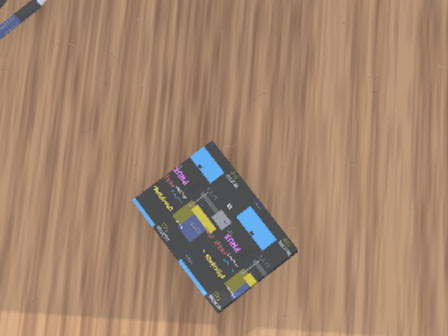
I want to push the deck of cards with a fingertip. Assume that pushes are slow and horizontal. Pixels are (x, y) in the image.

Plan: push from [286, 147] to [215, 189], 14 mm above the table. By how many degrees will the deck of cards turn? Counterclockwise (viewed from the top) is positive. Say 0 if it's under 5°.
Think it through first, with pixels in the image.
In the image, it goes mostly left.
The center of mass is at [216, 226].
The push's line passes above the center of mass.
Pushing left, above the center of mass, turns it counterclockwise.
Answer: 16
